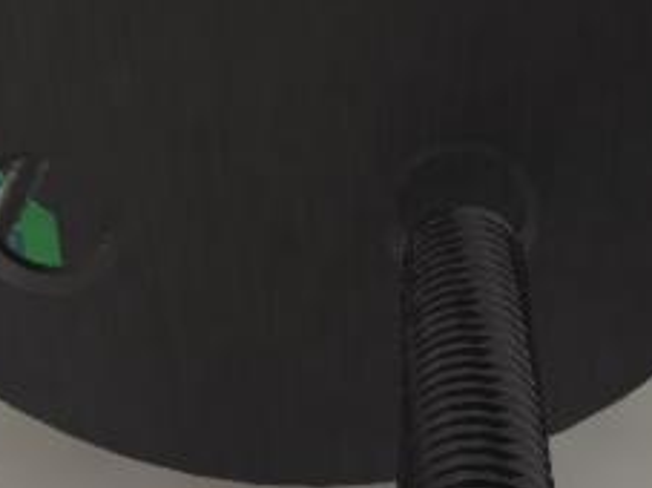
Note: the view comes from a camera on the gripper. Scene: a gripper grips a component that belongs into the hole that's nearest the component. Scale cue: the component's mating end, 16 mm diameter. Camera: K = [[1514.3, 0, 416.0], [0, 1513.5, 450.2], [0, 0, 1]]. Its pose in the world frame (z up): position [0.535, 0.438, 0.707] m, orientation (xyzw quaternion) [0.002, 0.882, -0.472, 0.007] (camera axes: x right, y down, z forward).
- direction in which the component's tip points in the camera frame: [0.00, -0.55, 0.83]
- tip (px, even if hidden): [462, 258]
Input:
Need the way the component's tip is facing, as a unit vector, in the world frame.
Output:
[0.00, -1.00, 0.00]
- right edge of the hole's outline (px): [525, 213]
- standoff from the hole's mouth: 11 mm
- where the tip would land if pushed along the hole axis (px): [460, 221]
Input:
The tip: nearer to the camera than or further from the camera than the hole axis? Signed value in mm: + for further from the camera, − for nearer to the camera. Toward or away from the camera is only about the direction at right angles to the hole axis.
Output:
1
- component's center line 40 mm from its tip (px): [471, 425]
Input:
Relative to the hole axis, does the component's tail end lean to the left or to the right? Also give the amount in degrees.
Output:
0°
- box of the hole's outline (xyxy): [396, 157, 525, 275]
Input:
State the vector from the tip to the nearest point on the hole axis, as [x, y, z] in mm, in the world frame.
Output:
[0.0, 0.0, 0.6]
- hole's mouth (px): [460, 217]
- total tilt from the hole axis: 0°
